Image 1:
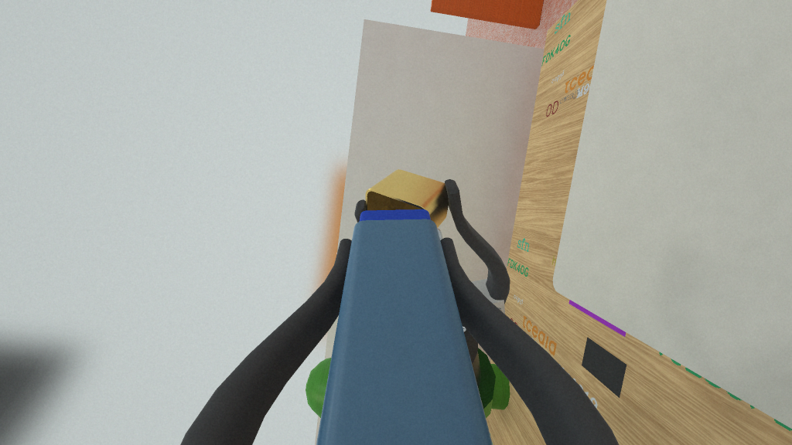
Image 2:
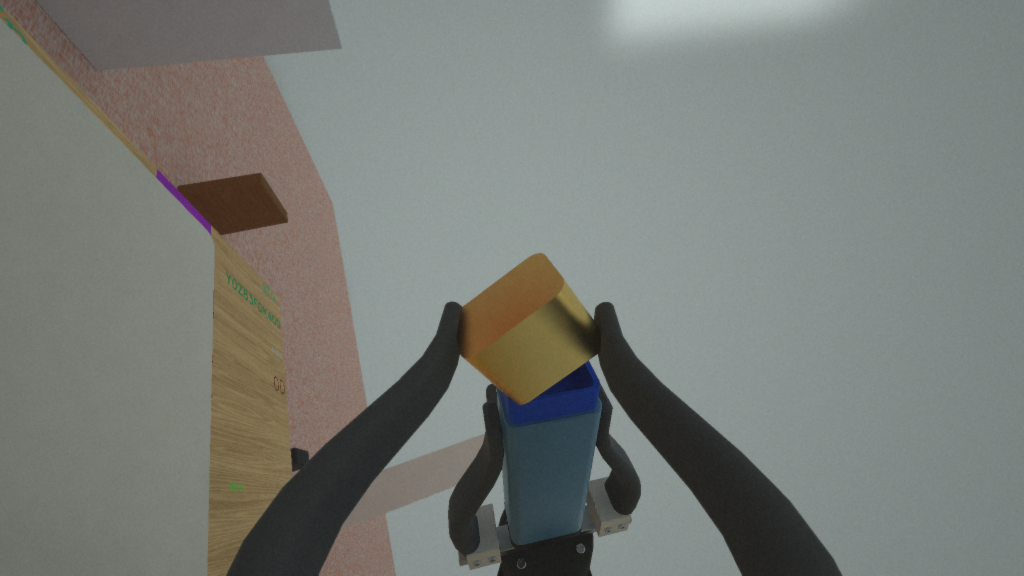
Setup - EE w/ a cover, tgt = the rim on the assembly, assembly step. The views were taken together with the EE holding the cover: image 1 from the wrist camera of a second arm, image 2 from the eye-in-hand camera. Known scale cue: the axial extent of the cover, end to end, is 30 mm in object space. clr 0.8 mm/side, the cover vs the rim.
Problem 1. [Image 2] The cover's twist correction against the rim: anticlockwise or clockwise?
The twist correction is clockwise.
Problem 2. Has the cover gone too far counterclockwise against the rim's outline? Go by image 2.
Yes
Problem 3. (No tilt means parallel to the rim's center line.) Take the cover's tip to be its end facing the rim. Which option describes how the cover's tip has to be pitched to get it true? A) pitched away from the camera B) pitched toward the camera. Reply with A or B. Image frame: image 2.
B
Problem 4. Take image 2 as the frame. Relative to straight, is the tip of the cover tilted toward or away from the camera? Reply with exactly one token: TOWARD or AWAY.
AWAY
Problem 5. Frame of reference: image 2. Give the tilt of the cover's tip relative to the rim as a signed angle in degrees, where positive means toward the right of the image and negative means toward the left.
+31°
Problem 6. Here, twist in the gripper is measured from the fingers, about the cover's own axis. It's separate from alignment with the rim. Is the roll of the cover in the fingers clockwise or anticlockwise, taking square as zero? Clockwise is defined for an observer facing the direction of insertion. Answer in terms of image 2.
Anticlockwise
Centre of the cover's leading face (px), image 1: [394, 218]
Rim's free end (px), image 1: [395, 228]
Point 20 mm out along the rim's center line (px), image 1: [394, 209]
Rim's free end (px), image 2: [548, 373]
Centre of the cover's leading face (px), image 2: [550, 353]
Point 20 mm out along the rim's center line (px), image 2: [550, 333]
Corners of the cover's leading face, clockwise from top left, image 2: [499, 359], [579, 301], [612, 344], [516, 411]
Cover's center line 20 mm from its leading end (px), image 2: [521, 320]
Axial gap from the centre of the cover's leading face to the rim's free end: 11.0 mm
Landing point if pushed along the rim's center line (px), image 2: [549, 373]
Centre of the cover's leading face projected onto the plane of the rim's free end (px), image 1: [394, 229]
